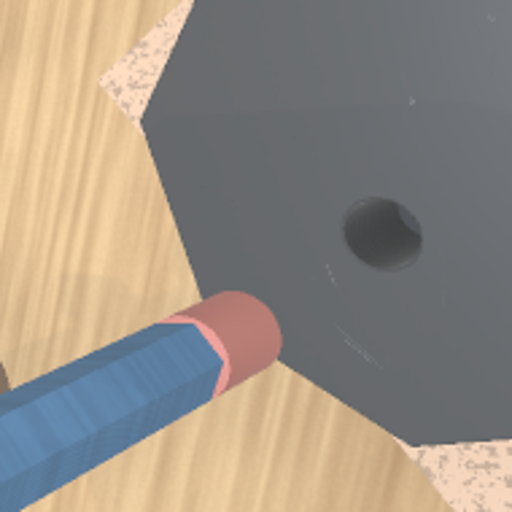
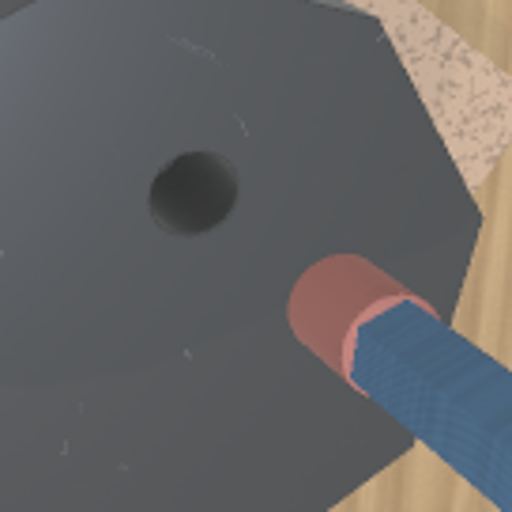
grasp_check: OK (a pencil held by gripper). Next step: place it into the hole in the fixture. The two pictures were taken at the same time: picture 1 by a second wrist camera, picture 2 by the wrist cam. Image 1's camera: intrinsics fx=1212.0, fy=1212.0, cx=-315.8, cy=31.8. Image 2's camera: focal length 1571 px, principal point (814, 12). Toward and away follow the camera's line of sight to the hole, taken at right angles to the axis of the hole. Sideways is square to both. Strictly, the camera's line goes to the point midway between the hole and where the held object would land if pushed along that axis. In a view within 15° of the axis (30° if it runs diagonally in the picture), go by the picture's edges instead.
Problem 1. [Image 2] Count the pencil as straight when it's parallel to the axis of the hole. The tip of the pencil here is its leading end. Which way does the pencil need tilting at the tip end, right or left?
Right
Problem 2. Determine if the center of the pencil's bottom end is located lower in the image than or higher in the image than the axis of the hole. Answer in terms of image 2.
higher
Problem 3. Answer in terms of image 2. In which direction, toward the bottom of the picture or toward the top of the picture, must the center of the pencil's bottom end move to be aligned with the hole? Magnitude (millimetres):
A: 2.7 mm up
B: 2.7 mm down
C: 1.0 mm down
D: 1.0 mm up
B
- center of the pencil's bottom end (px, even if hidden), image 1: (244, 329)
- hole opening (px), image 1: (380, 234)
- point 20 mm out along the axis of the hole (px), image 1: (323, 264)
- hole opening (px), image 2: (195, 194)
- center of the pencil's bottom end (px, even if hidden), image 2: (332, 298)
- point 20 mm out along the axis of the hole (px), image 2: (253, 251)
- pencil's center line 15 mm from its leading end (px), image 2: (406, 357)
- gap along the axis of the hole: 41.9 mm
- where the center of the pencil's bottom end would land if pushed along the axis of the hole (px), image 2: (193, 170)
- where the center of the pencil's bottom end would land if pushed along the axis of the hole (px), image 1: (378, 255)
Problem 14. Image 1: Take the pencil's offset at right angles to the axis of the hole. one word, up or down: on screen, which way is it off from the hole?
down
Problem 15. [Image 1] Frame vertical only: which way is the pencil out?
Toward the bottom
